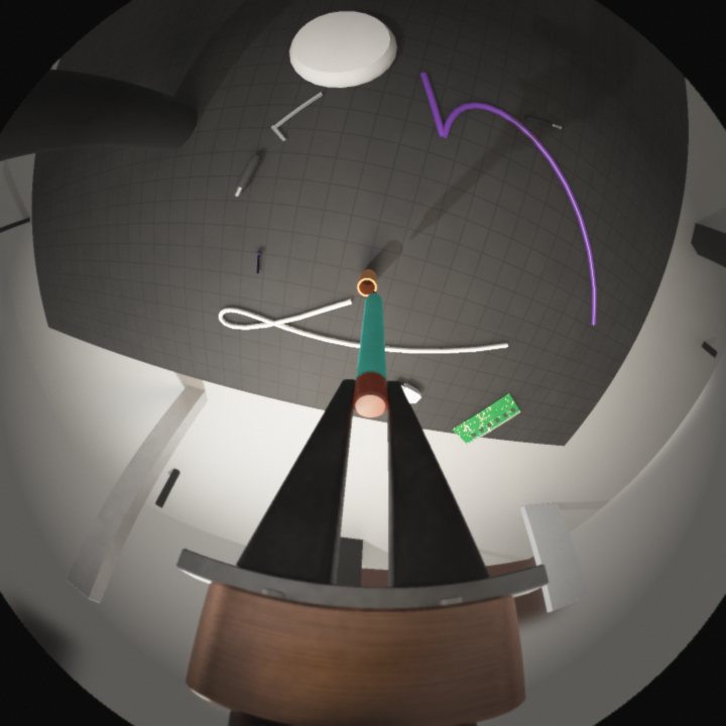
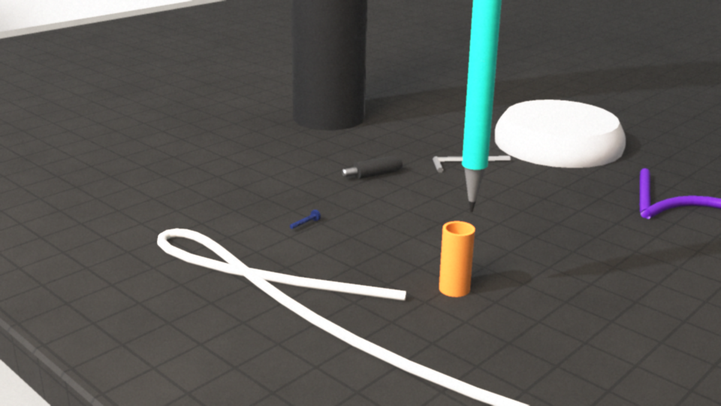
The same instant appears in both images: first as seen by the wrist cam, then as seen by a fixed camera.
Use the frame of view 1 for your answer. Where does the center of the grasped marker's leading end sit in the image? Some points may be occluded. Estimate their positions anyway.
(374, 291)

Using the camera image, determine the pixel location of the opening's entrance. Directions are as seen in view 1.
(367, 287)

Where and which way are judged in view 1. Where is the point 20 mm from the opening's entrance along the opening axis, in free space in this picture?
(366, 294)

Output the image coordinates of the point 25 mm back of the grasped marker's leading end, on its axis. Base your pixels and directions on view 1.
(374, 300)

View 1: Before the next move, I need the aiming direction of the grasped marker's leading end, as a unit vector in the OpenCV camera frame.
[0.04, -0.53, 0.85]

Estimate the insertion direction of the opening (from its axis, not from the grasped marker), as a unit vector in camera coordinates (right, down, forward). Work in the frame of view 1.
[0.04, -0.53, 0.85]

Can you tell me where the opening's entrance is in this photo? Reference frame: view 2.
(458, 228)

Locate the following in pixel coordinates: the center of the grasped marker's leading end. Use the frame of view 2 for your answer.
(471, 211)

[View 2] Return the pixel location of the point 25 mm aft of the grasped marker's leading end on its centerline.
(474, 167)

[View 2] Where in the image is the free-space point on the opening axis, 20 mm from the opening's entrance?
(461, 194)

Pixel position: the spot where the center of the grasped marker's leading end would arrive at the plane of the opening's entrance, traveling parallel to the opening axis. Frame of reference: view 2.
(469, 231)

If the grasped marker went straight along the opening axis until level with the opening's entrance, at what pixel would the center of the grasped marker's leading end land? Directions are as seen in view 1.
(374, 287)

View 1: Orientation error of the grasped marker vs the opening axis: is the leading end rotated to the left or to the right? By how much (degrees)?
0°
